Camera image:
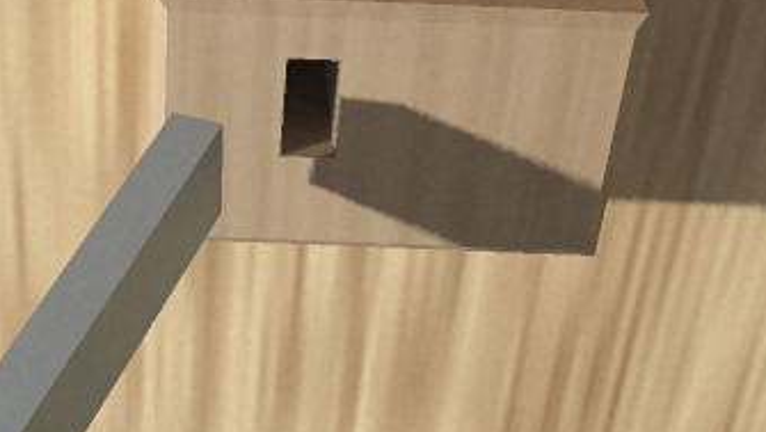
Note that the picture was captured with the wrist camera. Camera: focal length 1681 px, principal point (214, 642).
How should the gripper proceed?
Tilt the gripped part's back end 20.6° right and 5.3° towards the camera, pivoting on its tip. Move the gripped part 11.4 mm right and 0.7 mm away from the camera. Then push it straight in.
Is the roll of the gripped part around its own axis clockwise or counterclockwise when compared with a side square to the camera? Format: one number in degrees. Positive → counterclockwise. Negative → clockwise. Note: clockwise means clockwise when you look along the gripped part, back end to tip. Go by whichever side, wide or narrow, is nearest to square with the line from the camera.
+27.5
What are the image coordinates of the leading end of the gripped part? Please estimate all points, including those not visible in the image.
(197, 163)
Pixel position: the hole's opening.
(311, 109)
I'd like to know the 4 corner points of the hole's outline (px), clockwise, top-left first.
(286, 58), (344, 60), (334, 158), (279, 156)
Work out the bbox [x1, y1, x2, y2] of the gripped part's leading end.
[172, 112, 223, 212]
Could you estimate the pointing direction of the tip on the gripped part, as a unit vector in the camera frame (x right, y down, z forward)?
[0.35, -0.72, 0.60]
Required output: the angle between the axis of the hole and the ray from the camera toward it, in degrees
26.2°
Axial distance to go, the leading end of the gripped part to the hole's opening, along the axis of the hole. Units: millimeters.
11.6 mm
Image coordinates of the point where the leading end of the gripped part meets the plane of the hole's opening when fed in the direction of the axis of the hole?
(198, 108)
